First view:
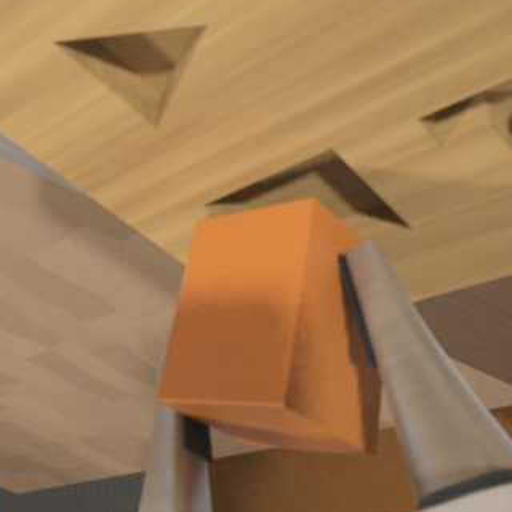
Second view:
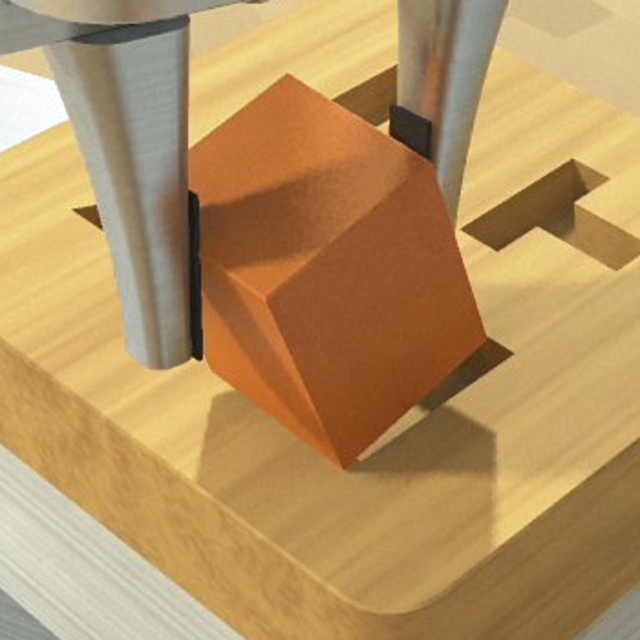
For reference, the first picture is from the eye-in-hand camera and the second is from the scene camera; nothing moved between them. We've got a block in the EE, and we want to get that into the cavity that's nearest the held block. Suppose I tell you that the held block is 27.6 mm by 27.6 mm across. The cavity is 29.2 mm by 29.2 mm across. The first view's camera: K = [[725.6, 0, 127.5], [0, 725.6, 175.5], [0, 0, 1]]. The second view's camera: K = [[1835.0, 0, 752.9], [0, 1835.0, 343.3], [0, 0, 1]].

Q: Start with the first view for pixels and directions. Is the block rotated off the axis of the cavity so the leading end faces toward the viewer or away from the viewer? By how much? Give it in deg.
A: Toward, 9°
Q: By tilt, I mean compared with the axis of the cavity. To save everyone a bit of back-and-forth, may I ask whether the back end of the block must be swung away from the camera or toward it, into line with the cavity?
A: Toward
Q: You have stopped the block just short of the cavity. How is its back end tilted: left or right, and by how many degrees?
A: Left, 9°
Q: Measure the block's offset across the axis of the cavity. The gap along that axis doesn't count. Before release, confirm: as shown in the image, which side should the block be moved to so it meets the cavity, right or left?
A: Right
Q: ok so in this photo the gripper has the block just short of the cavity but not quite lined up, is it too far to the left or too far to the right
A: too far to the left
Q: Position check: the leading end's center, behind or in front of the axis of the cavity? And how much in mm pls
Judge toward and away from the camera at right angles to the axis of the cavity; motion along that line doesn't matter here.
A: Behind, 2.8 mm
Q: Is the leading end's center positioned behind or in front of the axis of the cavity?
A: Behind
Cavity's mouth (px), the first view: [306, 217]
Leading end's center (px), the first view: [292, 240]
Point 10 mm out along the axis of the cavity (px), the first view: [308, 259]
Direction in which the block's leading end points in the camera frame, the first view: [0.24, -0.85, 0.46]
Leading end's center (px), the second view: [350, 356]
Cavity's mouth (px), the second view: [370, 359]
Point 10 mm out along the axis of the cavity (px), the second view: [362, 306]
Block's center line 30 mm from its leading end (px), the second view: [291, 215]
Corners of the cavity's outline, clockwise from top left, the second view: [223, 365], [379, 269], [515, 353], [360, 461]
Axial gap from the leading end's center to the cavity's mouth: 3.7 mm
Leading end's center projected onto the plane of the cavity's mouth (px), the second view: [353, 376]
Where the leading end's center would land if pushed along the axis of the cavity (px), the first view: [292, 225]
